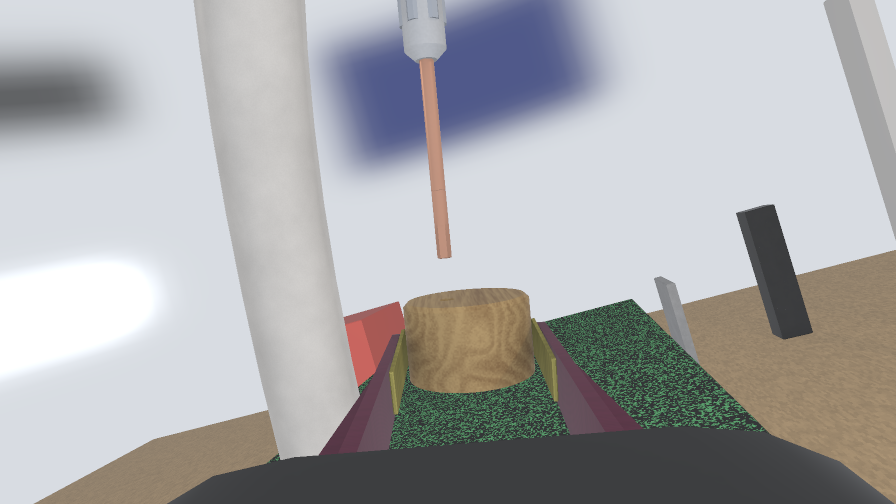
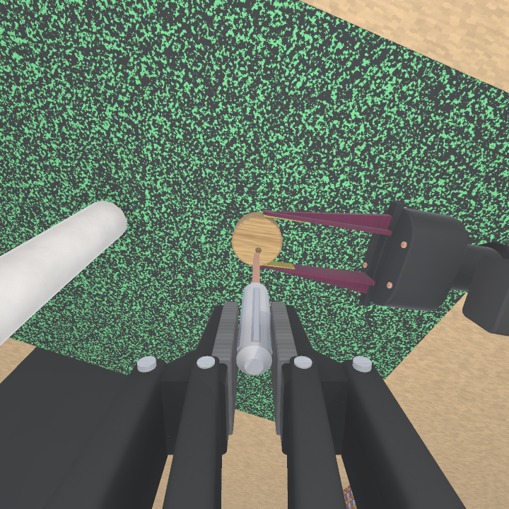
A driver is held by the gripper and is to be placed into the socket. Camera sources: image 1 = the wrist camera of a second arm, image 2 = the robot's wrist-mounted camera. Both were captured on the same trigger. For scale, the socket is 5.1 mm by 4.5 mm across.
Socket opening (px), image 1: [447, 299]
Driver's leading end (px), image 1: [444, 258]
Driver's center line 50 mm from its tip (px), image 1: [429, 89]
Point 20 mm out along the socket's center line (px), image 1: [441, 232]
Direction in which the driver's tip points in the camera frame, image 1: [0.09, 0.99, 0.06]
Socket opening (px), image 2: [258, 250]
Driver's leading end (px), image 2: [256, 254]
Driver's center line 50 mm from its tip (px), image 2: [255, 284]
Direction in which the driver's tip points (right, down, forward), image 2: [0.01, -0.32, 0.95]
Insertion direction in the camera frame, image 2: [0.01, -0.32, 0.95]
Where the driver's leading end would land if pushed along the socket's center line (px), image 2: [256, 249]
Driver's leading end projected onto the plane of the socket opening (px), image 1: [448, 298]
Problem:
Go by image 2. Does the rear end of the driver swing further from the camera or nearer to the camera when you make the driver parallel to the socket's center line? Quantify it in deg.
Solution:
0.0°
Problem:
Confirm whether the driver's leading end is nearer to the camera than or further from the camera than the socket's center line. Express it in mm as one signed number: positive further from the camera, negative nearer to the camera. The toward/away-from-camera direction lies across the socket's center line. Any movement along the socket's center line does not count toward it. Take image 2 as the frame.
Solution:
-0.6
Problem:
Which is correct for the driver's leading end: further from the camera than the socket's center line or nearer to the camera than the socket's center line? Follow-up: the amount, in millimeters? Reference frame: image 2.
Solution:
Nearer, 0.6 mm
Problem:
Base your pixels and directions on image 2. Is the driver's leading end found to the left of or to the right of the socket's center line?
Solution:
Left
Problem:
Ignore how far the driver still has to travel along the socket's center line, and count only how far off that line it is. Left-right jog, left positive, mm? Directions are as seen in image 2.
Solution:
-1.3 mm
